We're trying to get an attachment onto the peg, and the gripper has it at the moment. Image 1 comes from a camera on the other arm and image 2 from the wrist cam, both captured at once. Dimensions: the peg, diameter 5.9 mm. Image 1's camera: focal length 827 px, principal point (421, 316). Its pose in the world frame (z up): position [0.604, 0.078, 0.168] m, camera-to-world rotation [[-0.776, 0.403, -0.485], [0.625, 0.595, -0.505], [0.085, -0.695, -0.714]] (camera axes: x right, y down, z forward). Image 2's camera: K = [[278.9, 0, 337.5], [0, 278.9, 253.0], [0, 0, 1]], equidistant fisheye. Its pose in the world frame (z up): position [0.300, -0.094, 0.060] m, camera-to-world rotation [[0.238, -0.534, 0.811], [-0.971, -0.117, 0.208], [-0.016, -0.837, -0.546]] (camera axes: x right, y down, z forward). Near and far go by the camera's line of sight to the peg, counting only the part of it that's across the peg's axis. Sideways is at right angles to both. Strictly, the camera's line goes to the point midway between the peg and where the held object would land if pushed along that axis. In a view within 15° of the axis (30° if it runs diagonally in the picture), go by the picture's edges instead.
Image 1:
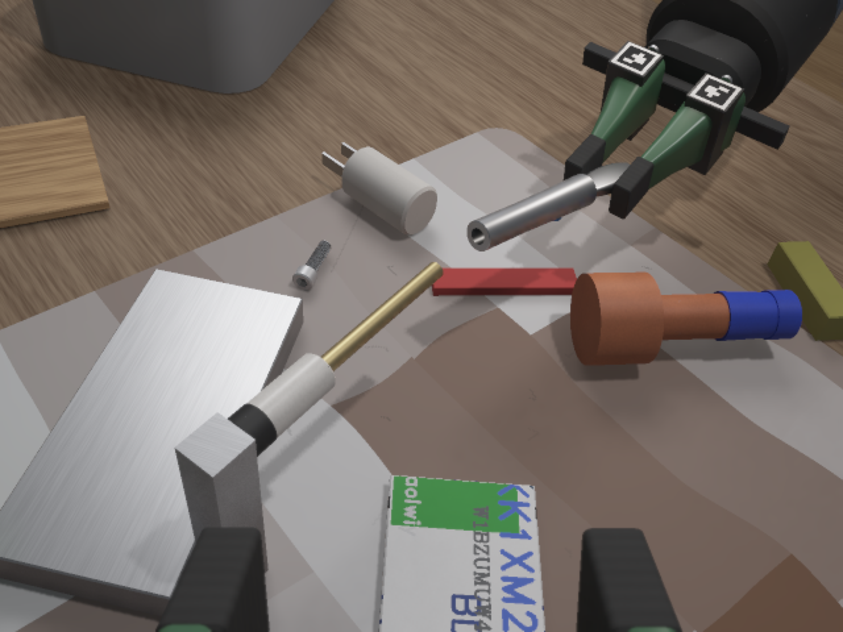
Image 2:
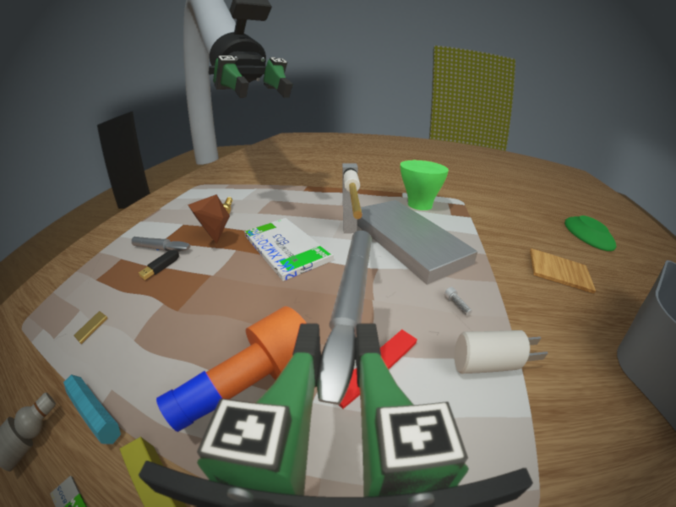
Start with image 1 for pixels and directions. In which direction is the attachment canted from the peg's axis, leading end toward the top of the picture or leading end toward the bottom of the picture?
up

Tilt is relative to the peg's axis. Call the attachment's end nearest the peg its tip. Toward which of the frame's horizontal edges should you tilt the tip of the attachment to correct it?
Toward the bottom edge

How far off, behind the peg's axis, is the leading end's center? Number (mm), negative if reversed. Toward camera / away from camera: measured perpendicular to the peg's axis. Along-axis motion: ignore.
2

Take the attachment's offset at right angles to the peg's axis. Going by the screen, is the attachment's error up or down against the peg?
The error is down on the screen.
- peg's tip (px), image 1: (436, 269)
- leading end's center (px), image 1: (477, 236)
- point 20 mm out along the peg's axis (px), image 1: (469, 240)
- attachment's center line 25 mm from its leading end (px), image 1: (523, 216)
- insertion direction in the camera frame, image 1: [-0.59, 0.54, -0.60]
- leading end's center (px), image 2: (361, 238)
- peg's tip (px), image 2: (357, 215)
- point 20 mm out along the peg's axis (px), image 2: (360, 229)
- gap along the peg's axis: 26 mm
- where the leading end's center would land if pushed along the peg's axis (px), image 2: (358, 218)
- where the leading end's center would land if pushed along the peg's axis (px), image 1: (434, 274)

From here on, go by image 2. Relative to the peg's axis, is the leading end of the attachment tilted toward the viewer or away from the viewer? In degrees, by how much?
5 degrees toward

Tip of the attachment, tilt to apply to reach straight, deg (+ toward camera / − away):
-5°
